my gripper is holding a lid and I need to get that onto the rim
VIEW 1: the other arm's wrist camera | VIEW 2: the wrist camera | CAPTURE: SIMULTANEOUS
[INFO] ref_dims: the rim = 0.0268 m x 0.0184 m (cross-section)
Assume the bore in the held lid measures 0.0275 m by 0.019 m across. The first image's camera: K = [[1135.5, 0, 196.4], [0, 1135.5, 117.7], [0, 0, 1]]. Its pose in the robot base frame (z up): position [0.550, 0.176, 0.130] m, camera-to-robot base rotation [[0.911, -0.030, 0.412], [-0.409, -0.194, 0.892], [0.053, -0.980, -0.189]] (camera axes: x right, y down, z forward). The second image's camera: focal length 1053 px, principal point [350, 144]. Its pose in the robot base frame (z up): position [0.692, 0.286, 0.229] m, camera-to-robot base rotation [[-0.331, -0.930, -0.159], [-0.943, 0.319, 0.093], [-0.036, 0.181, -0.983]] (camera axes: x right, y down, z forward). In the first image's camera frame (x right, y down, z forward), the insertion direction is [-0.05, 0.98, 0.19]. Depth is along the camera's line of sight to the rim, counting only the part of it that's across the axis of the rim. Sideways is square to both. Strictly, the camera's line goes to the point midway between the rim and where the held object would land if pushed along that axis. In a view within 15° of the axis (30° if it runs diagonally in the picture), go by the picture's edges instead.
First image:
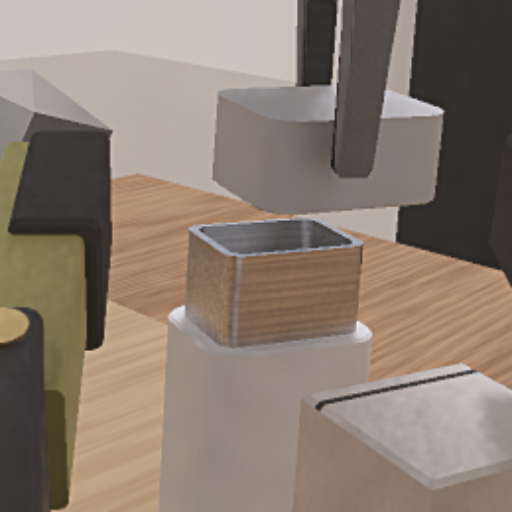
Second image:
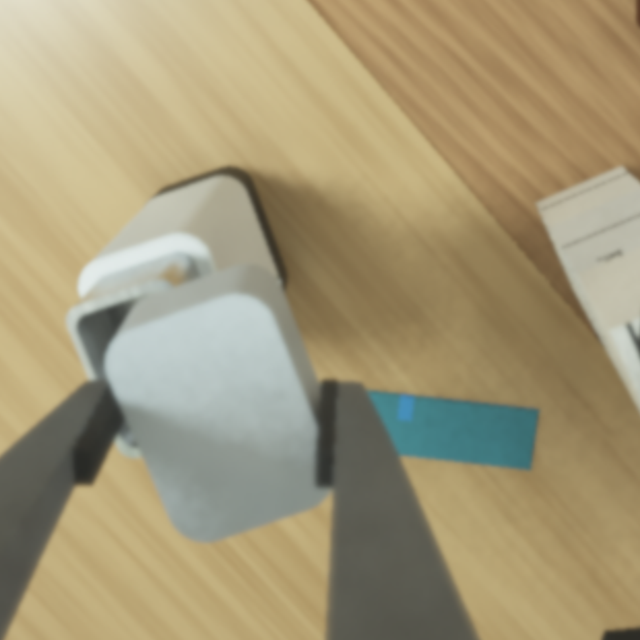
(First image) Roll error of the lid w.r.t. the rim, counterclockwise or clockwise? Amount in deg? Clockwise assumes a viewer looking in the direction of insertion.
counterclockwise, 0.9 degrees
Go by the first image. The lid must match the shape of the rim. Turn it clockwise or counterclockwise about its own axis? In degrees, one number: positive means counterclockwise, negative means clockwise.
-0.9
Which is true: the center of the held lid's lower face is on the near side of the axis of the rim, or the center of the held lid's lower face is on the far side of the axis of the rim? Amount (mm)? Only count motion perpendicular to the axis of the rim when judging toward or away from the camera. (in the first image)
near side, 15 mm
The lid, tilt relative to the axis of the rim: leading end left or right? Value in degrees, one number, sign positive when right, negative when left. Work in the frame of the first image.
-0.7
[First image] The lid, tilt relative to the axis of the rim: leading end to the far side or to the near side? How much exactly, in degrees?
far side, 1.9 degrees
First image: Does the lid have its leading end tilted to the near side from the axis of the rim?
no
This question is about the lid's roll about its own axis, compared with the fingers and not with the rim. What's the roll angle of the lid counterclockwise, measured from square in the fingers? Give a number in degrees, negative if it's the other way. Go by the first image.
20.5
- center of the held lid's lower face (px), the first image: [321, 188]
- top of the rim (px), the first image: [275, 235]
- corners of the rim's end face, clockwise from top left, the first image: [183, 226], [315, 216], [369, 245], [229, 257]
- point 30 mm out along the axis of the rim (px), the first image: [287, 65]
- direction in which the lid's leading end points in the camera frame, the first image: [-0.06, 0.97, 0.22]
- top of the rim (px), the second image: [146, 370]
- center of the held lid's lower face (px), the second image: [232, 378]
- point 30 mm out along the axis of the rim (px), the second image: [93, 461]
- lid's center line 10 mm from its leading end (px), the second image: [224, 408]
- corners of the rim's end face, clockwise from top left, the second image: [60, 310], [170, 274], [230, 428], [123, 462]
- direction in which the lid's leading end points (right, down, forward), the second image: [0.00, -0.18, 0.98]
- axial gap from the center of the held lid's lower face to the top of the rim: 13 mm
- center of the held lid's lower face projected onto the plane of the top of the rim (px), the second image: [244, 346]
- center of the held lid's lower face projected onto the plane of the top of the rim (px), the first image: [316, 264]
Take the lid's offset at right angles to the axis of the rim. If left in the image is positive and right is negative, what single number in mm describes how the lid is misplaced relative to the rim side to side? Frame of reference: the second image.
-12 mm
